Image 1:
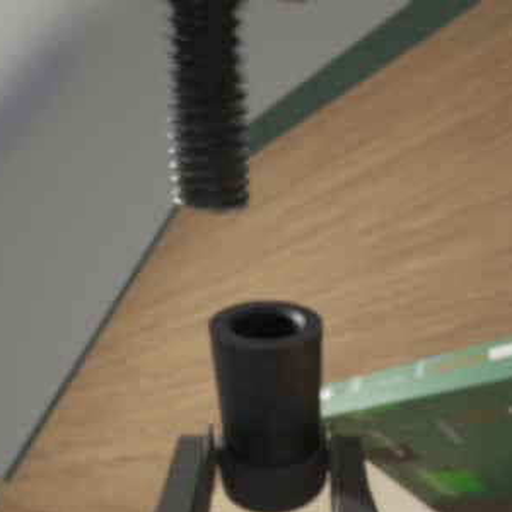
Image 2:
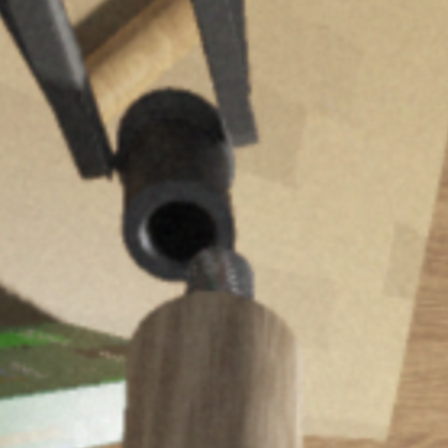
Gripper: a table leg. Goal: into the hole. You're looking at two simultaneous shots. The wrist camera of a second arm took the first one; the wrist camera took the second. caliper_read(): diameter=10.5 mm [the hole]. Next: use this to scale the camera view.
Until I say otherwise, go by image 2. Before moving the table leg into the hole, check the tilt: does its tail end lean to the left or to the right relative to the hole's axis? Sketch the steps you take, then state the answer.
Tip at (220, 276)
30 mm back along its center line: (214, 406)
If it were straight, that would be at (235, 408)
The difference has a component of 20.7 px to the left
At about 8.46 px/mm, that's 20.7 / 8.46 = 2.4 mm
Its tail end leans asin(2.4 / 30) = 5° that way, so its tip points to the right
Answer: left
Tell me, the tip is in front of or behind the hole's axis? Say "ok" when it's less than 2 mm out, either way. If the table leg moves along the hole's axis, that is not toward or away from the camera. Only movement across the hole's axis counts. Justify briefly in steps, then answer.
Image 2: tip at (220, 276), hole at (179, 234)
Image 1: tip at (212, 203), hole at (266, 322)
Let g be the gap along the axis, d the offset away from image 2's camera, and s the offset to the right in image 2
s ≈ 5.6 mm
In image 2 it looks 5.8 mm out along the axis: 0.48 g + 0.88 d - 0.03 s = 5.8
In image 1 it looks 15.6 mm out along the axis: 0.91 g + 0.41 d + 0.12 s = 15.6
Solving: g = 17.7 mm, d = -2.9 mm
Answer: in front
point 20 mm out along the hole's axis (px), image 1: (258, 184)
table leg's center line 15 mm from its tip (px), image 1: (206, 64)
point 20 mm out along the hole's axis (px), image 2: (183, 304)
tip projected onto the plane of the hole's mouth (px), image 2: (214, 217)
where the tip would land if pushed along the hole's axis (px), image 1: (226, 326)
